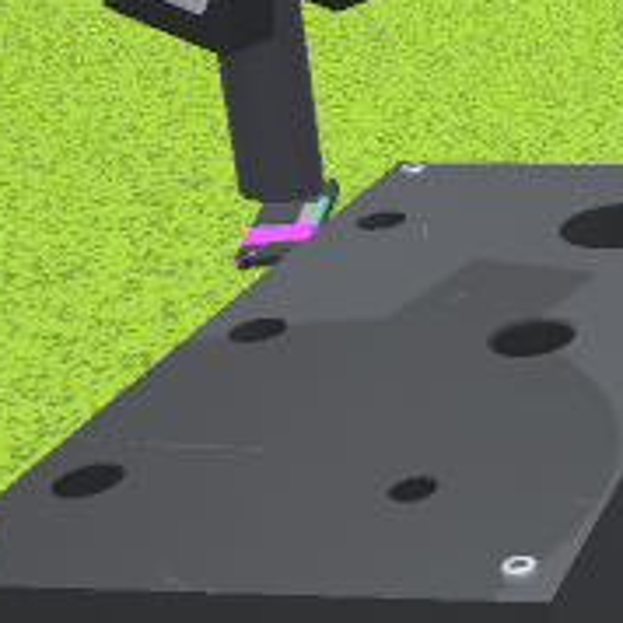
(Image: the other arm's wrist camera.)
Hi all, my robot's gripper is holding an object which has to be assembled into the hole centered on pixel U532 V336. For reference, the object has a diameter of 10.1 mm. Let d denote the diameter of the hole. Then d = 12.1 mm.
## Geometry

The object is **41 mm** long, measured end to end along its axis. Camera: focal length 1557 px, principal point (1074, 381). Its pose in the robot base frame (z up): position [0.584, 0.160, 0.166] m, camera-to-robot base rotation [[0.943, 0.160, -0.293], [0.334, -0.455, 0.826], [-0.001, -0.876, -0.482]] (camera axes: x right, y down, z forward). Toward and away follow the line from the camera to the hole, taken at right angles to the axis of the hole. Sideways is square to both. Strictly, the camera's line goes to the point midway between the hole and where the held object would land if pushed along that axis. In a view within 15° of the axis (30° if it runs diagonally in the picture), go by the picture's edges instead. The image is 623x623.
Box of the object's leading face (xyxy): [238, 174, 325, 203]
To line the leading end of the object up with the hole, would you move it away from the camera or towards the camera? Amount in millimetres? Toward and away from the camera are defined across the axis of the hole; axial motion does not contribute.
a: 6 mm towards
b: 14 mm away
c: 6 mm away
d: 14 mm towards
b
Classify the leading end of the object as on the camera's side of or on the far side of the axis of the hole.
Camera's side
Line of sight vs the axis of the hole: 64°
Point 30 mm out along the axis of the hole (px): (497, 150)
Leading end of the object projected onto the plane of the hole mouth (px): (342, 414)
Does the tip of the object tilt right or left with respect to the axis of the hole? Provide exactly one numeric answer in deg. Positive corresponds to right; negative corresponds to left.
-6
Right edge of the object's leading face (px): (325, 185)
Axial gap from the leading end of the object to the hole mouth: 34 mm
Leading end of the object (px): (282, 188)
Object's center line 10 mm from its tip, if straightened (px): (262, 114)
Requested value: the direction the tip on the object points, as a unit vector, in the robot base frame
[-0.09, -0.05, -0.99]
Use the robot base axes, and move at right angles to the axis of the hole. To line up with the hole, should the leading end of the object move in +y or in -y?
+y
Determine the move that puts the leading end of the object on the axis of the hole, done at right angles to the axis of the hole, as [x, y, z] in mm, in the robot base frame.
[10.2, 29.0, 0.0]
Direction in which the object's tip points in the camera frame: [-0.10, 0.88, 0.46]
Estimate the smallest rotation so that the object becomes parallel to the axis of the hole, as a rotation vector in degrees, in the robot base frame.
[3, -5, 0]
